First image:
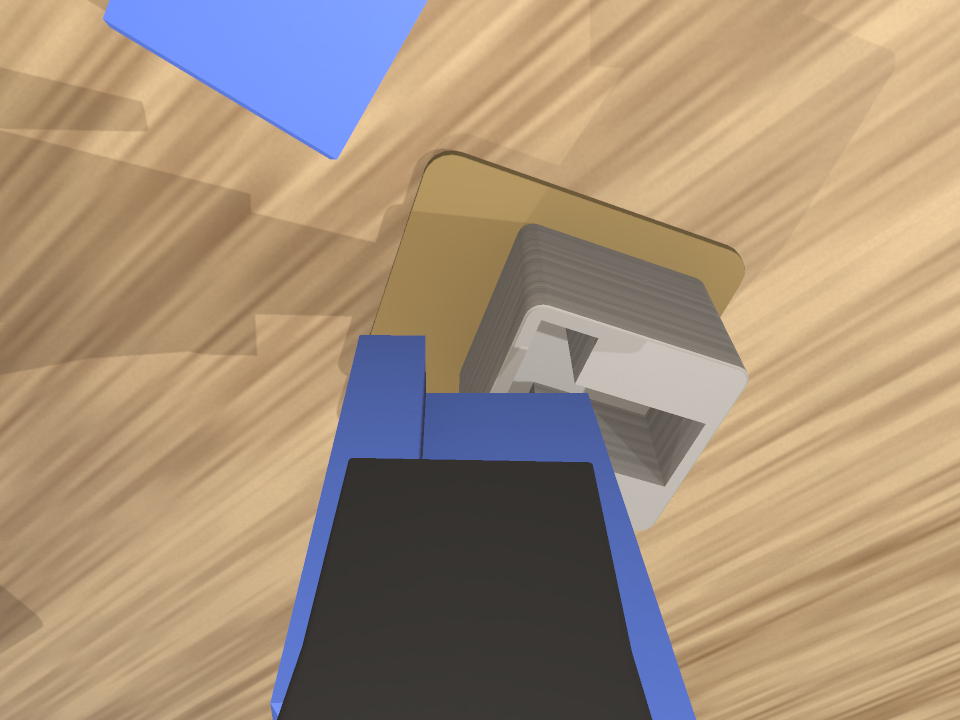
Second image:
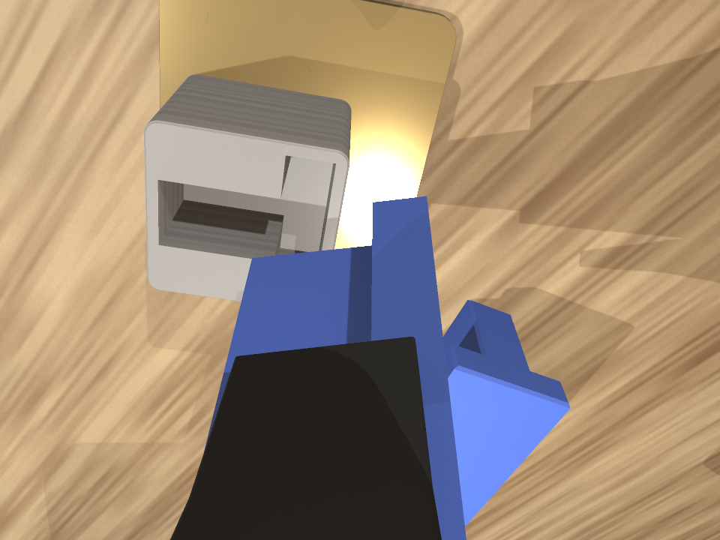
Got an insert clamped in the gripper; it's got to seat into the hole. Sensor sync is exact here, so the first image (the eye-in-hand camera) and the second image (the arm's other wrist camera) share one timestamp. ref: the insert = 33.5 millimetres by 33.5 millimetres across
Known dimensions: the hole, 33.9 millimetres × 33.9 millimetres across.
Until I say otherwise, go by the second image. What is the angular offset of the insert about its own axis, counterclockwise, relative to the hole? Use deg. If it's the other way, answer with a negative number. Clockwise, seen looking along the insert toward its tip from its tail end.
19
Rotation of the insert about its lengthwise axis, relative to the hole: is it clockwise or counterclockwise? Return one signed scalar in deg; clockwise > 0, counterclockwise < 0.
-19
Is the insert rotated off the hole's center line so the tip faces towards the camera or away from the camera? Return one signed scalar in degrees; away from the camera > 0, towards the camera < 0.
-7
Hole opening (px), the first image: x=595, y=430
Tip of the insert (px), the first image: x=474, y=432
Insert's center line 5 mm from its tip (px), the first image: x=475, y=450
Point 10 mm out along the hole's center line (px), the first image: x=603, y=468
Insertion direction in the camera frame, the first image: [0.01, -0.55, 0.84]
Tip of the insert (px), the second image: x=346, y=275
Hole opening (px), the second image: x=242, y=226
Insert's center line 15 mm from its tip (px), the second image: x=343, y=332
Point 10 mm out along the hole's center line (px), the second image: x=233, y=251
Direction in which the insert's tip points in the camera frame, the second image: [0.03, -0.65, 0.76]
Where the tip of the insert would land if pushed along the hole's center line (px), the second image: x=347, y=245
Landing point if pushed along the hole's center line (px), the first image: x=475, y=390
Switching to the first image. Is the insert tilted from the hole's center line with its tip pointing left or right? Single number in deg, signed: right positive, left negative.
-3
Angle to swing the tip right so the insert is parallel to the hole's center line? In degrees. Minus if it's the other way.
3
